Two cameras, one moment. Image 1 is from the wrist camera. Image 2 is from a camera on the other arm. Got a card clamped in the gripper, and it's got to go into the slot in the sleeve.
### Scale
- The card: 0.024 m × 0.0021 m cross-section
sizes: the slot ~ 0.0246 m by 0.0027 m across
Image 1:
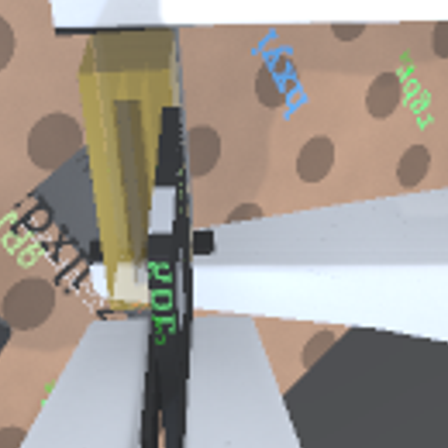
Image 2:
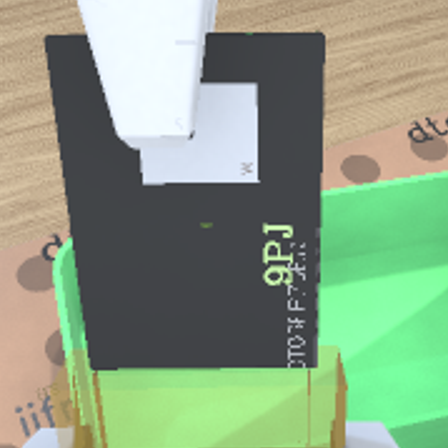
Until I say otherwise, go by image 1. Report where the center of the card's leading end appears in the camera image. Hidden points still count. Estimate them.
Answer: [178, 201]
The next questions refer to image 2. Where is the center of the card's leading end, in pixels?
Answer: [204, 365]
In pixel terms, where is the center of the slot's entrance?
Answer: [201, 366]
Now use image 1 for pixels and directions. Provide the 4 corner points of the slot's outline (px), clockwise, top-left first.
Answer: [115, 103], [139, 102], [158, 283], [136, 284]
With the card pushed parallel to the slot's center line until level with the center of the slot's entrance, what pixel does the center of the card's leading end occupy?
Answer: [179, 190]
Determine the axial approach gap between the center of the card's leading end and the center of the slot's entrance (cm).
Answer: 0.26
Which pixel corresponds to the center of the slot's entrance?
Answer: [138, 198]
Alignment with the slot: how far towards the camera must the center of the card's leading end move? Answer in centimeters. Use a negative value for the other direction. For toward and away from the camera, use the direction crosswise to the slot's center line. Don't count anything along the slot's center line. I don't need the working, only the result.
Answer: -0.16
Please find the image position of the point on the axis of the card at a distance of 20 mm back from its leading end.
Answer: [172, 295]
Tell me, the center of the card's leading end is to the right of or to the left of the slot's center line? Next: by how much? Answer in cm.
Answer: 0.48 cm right
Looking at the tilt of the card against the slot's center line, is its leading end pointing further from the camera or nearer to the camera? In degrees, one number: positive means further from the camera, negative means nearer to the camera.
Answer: 0.0
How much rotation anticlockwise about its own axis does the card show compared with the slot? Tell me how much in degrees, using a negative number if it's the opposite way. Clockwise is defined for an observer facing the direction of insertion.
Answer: -0.7
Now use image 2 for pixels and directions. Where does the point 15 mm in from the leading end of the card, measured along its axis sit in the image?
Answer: [196, 226]
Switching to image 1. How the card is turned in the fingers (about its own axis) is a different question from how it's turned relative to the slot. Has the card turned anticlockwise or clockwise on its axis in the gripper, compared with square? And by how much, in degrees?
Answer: 0.0 deg
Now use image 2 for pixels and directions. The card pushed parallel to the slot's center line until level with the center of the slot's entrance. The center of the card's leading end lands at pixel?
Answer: [205, 386]
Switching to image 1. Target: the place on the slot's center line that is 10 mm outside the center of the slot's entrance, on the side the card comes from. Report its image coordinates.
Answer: [132, 240]
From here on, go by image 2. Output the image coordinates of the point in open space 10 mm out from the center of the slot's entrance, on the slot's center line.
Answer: [196, 283]
